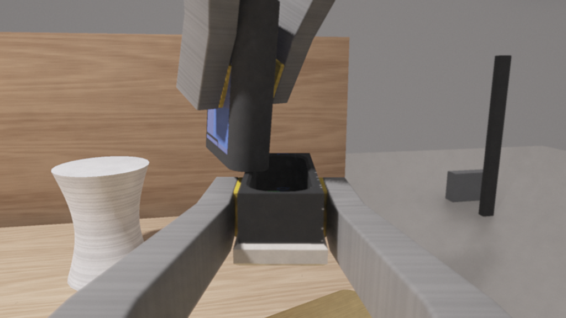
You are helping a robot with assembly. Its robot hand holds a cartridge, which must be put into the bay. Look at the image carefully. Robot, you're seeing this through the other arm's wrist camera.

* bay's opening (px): (280, 169)
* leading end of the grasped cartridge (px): (233, 156)
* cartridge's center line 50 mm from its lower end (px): (240, 35)
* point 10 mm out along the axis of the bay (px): (280, 143)
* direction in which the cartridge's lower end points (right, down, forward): [-0.07, 0.98, 0.20]
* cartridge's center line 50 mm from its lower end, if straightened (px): (231, 35)
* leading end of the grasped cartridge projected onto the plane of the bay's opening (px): (234, 159)
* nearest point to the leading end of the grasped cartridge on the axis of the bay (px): (280, 165)
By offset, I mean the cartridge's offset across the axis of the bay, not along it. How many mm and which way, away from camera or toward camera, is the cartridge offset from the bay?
18.8 mm away from the camera.
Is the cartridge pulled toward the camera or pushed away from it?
pushed
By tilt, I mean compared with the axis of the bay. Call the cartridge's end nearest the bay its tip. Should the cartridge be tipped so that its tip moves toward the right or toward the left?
Its tip should move toward the right.
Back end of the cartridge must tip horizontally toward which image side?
Left
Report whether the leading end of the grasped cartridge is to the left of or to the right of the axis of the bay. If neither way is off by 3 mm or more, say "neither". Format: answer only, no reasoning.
left
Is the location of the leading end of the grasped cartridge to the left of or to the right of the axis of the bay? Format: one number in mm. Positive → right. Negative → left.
-18.9
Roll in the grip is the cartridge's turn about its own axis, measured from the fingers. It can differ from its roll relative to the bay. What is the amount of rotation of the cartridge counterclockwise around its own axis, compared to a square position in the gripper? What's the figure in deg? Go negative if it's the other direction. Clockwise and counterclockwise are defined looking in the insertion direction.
-20
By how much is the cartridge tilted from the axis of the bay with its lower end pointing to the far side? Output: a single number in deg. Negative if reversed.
0
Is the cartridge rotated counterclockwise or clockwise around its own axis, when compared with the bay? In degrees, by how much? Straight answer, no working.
counterclockwise, 22°
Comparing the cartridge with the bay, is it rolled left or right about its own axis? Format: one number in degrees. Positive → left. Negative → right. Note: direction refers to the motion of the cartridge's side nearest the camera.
-22
